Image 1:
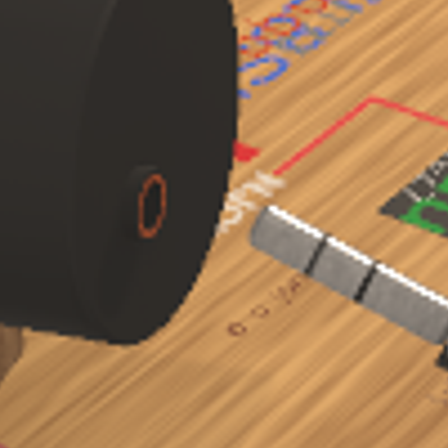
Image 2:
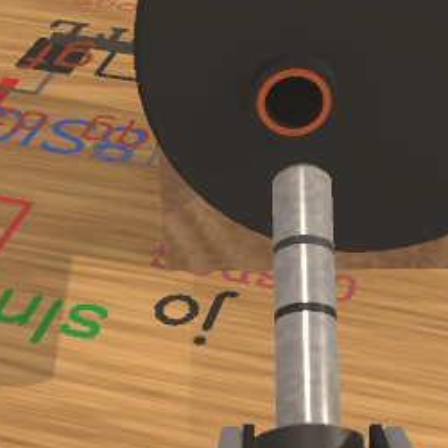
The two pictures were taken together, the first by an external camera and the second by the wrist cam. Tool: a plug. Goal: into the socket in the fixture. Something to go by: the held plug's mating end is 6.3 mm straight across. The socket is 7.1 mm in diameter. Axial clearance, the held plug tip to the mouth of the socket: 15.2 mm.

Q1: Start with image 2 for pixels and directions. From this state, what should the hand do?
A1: Tilt the plug's rear end 4° right and 24° toward the camera, pivoting on its leading end. Then slide it straight in.
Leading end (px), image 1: (255, 221)
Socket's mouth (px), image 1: (151, 205)
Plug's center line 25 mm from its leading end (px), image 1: (420, 310)
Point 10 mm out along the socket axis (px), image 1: (219, 216)
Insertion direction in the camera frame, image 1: [-0.93, -0.15, 0.32]
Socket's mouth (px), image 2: (294, 103)
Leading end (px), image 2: (301, 175)
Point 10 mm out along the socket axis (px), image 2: (298, 149)
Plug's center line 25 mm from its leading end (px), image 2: (307, 393)
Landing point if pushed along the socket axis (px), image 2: (294, 102)
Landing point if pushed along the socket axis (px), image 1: (151, 205)

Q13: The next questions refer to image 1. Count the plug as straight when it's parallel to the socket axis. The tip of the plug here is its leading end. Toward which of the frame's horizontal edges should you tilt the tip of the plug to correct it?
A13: Toward the bottom edge

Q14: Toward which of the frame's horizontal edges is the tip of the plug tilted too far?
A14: Toward the top edge
